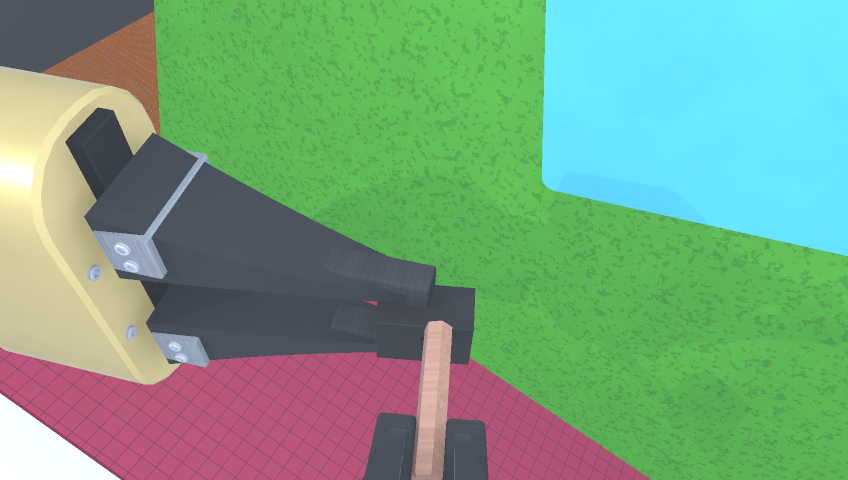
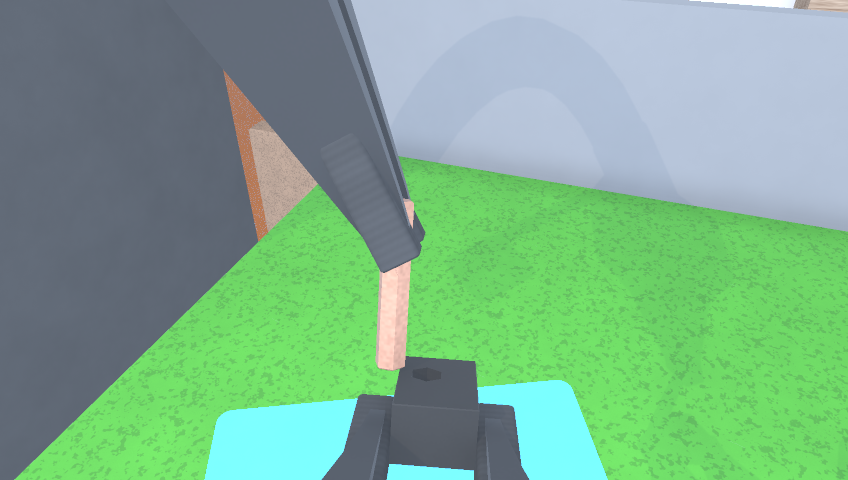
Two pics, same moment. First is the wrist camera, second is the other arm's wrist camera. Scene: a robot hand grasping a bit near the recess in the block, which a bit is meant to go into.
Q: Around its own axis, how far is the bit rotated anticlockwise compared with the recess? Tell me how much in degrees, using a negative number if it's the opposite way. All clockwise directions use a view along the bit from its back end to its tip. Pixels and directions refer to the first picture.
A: +16

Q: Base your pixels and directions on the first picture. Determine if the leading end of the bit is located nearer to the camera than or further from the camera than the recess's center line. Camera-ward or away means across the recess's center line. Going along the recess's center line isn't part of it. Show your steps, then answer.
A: The first picture: tip at (438, 326), recess at (434, 340)
The second picture: tip at (390, 365), recess at (426, 374)
Let g be the gap along the axis, d the offset away from the first picture's camera, and s the offset to the right in the first picture
s ≈ 1.0 mm
In the first picture it looks -4.2 mm out along the axis: 0.85 g + 0.52 d = -4.2
In the second picture it looks -10.1 mm across the axis (right is positive): 1.0 d + 0.02 s = -10.1
Solving: g = 1.2 mm, d = -10.1 mm
=> nearer

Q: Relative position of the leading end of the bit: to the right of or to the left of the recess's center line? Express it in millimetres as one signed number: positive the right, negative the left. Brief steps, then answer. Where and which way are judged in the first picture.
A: Tip at (438, 326), recess at (434, 340)
Gap along the axis ≈ 1.3 mm
Pushed straight in, it lands at (438, 323)
Its miss has a component of 3.3 px to the right
Scale that way ≈ 3.26 px/mm
Offset = 3.3 / 3.26 = 1.0 mm
=> +1.0

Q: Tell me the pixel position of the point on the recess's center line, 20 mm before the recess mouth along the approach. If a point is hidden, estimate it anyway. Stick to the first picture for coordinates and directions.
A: (429, 399)

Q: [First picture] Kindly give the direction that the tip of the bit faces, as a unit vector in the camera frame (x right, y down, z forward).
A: [0.08, -0.76, 0.65]

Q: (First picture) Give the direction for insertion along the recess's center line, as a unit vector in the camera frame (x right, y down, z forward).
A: [0.08, -0.76, 0.65]

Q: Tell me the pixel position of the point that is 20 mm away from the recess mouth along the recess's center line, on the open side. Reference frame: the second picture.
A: (431, 303)

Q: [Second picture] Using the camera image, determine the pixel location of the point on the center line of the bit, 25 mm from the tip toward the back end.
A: (394, 277)

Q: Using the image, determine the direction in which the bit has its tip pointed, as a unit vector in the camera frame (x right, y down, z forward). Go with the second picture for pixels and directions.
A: [-0.06, 0.98, 0.21]

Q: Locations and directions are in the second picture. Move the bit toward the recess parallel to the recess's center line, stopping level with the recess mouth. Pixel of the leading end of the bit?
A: (389, 369)
